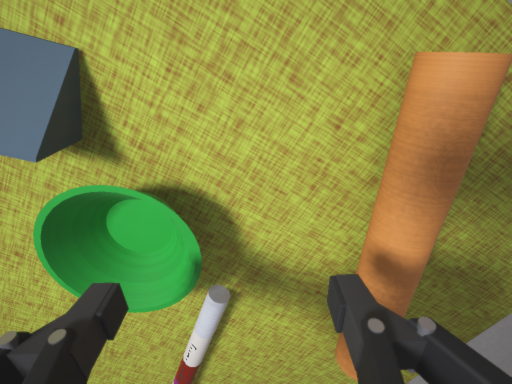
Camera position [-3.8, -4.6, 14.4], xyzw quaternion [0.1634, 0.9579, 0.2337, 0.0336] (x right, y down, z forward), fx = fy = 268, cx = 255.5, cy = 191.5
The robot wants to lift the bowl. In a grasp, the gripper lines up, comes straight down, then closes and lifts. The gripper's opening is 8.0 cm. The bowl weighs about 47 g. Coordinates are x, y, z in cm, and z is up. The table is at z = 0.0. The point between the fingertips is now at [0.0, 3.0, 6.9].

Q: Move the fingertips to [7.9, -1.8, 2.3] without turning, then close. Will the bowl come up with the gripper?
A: No
